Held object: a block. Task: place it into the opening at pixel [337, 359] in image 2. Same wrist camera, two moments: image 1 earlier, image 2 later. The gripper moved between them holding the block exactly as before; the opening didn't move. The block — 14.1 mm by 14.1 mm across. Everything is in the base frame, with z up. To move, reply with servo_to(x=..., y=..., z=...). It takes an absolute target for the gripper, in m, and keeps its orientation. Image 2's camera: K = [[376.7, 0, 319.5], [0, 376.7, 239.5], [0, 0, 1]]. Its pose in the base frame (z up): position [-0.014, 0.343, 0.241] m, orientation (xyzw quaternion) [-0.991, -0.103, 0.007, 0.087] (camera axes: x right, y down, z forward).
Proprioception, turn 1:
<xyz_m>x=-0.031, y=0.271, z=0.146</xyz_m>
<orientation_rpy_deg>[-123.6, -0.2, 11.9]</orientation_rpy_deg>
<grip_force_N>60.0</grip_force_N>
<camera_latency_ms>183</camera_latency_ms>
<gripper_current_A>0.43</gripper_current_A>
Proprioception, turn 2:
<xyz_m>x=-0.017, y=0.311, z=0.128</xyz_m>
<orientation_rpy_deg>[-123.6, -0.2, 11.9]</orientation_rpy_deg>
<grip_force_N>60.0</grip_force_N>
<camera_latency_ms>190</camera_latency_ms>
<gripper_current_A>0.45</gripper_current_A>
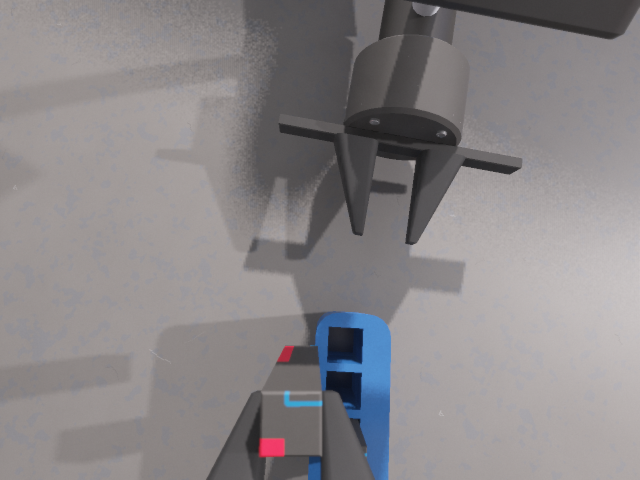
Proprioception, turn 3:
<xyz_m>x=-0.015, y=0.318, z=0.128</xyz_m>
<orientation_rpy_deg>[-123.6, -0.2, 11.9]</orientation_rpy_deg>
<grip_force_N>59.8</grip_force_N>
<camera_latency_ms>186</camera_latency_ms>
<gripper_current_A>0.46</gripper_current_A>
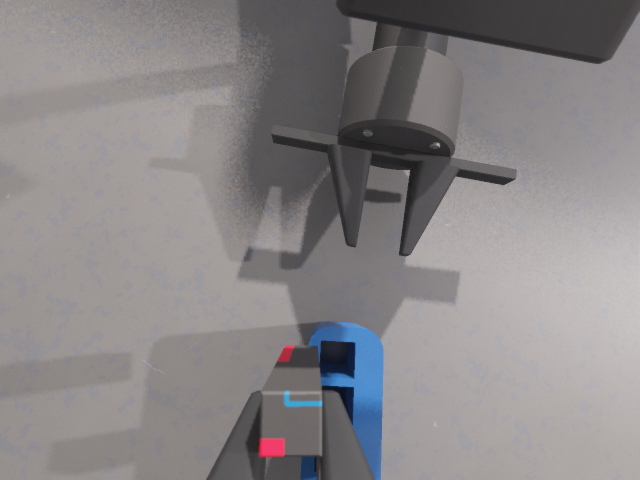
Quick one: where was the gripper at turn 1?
x=-0.031, y=0.271, z=0.146
